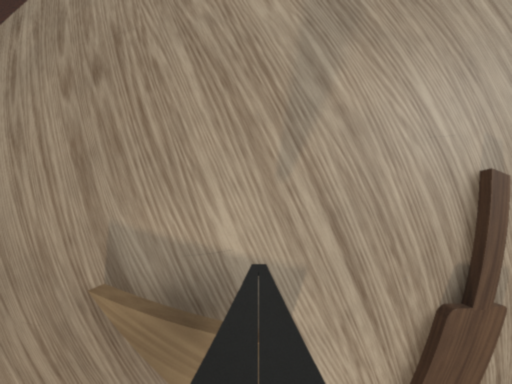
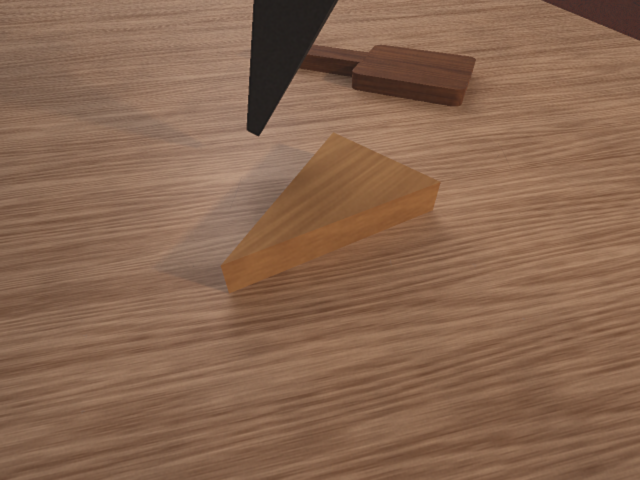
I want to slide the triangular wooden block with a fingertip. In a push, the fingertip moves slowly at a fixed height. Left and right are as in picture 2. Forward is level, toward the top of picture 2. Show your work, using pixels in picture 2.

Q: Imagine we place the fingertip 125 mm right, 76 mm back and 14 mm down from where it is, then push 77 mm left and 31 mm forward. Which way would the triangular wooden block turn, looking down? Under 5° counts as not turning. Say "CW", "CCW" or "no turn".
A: Center of mass: [338, 199]
Path: [490, 234] to [333, 196]
Looking along the push, its line passes 1 mm right of the center of mass.
The fingertip meets that side 40° from head-on, so it slides along it, and the force ends up right of the center of mass.
That turns it counterclockwise.
Answer: CCW
